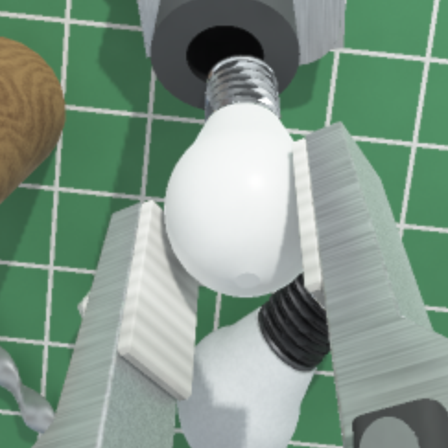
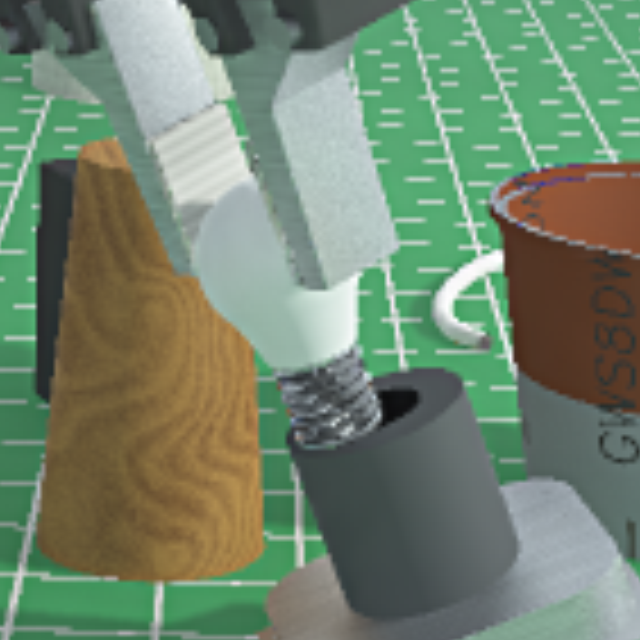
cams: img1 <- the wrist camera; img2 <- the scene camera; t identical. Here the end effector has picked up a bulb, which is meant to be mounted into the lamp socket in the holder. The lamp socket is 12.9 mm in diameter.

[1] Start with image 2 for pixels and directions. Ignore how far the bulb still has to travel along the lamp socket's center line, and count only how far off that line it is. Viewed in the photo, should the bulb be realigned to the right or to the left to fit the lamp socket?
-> Right
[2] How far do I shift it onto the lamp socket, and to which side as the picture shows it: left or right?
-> 5 mm to the right
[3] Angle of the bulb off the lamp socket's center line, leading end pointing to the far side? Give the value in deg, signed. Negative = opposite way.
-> 1
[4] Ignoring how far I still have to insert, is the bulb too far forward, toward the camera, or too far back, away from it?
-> It's too far forward.
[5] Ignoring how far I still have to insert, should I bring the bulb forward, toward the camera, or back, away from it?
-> I should bring it back.
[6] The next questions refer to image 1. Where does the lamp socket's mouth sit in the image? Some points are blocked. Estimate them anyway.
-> (225, 57)
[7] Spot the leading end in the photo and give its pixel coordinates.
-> (241, 81)
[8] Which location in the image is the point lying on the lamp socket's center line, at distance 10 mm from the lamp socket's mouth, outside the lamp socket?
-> (223, 98)
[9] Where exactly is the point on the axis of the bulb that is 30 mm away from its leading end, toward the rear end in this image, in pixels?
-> (246, 237)
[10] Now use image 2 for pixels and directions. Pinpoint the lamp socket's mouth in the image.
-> (374, 411)
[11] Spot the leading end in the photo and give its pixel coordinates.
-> (340, 429)
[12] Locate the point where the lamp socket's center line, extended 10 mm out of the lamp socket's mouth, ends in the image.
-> (349, 343)
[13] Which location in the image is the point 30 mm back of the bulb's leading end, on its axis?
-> (267, 222)
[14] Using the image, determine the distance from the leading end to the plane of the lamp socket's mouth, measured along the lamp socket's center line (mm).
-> 0 mm
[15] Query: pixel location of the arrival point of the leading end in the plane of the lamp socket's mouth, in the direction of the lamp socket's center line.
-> (341, 431)
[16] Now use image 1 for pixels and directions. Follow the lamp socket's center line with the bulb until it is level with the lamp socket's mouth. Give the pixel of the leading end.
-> (241, 80)
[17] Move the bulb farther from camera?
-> No
